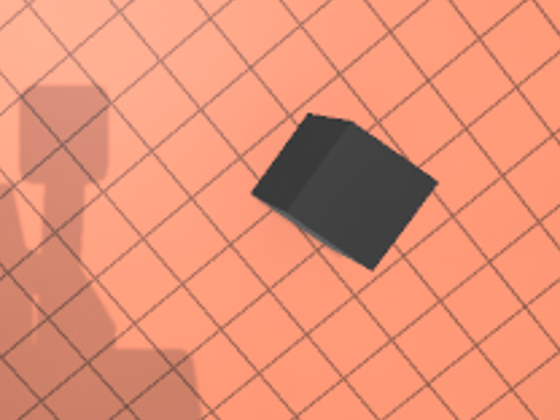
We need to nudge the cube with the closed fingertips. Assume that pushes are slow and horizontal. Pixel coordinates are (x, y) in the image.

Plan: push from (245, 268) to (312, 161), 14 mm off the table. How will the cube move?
It slides, and turns clockwise by about 40° (seen from above).
